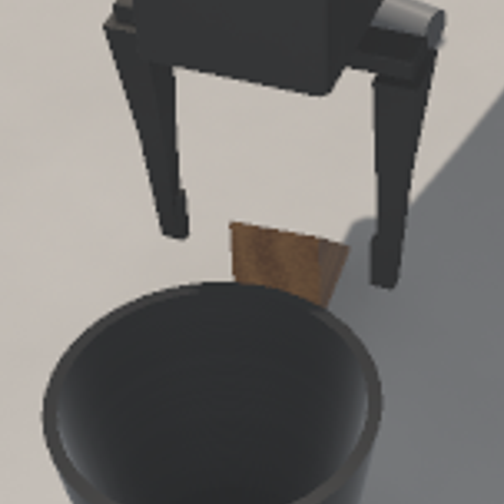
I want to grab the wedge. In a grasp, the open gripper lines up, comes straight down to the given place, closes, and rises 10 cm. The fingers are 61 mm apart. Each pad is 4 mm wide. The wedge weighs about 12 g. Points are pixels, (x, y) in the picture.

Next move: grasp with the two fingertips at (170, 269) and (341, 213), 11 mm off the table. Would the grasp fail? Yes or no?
Yes
